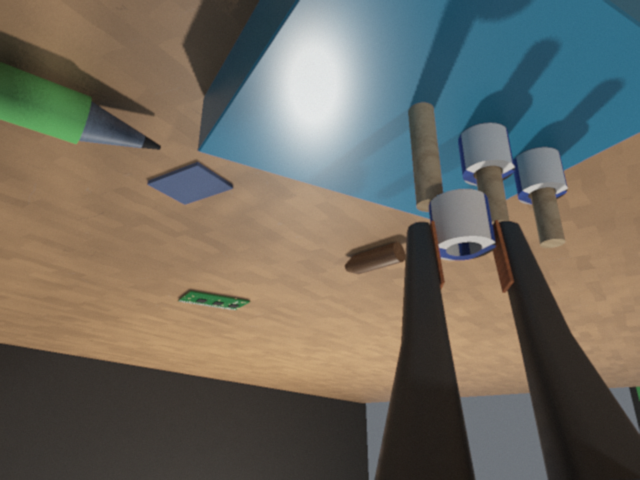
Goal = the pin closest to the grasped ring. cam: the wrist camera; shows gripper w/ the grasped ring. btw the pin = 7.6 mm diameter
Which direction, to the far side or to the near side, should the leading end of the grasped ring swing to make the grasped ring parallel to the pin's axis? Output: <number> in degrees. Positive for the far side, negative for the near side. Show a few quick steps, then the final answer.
If it were straight, the grasped ring would be seen about 63° from end-on
It's seen about 62° from end-on
Its back end leans 63 - 62 = 1° to the near side, so its leading end points to the far side
=> -1

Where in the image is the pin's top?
(430, 205)

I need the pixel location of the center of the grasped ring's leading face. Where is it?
(457, 203)

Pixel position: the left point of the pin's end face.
(416, 207)

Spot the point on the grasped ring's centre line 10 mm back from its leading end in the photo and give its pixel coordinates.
(462, 236)

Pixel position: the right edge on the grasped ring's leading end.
(487, 199)

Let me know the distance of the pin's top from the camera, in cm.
13.9 cm

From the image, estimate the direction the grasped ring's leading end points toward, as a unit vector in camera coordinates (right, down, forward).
[-0.01, -0.91, 0.42]

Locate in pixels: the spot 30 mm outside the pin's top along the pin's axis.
(441, 312)

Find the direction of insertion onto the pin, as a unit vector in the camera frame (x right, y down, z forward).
[0.00, -0.92, 0.40]

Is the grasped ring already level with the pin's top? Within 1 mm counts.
yes

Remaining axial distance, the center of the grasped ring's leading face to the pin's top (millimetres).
0.4 mm

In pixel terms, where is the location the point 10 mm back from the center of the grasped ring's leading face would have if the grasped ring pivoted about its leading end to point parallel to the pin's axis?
(462, 237)
